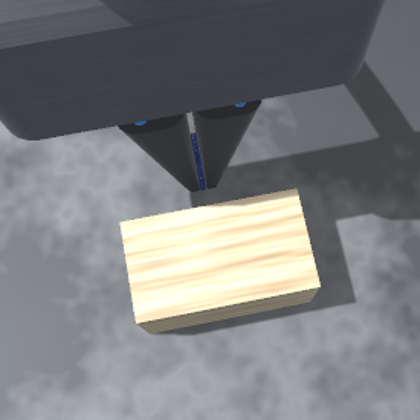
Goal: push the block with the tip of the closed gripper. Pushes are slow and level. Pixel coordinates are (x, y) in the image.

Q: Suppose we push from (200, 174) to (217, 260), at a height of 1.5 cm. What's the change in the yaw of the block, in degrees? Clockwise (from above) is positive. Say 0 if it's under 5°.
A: 0
